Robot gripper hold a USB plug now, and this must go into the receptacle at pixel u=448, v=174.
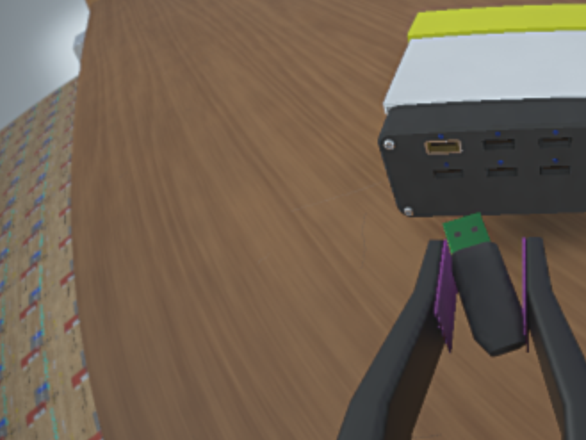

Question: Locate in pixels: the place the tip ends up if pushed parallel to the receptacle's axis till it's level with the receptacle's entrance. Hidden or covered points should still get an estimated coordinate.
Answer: (473,135)

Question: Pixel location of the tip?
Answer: (461,221)

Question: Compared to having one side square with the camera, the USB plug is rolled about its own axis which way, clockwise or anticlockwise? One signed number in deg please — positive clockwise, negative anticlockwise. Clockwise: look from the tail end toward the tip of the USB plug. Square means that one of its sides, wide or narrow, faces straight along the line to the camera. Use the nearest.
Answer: +4

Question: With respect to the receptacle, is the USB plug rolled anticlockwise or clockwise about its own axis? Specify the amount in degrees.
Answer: 0°

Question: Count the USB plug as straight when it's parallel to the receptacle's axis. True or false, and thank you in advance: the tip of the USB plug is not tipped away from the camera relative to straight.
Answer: True

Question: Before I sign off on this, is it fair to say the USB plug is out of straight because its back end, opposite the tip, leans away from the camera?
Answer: Yes

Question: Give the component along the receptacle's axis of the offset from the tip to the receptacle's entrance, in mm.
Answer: 43

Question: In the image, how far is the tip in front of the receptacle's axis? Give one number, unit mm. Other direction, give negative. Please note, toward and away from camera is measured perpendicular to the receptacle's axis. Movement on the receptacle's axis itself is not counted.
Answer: +21

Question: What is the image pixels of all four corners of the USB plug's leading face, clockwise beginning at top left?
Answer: (441,222), (479,211), (481,219), (444,231)

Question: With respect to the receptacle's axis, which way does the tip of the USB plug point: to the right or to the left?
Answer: Left
